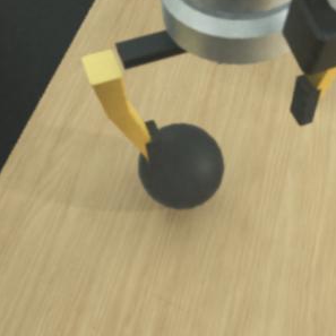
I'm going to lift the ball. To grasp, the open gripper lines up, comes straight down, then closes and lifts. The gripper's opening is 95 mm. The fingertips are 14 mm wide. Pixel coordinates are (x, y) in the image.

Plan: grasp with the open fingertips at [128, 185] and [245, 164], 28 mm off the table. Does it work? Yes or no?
Yes
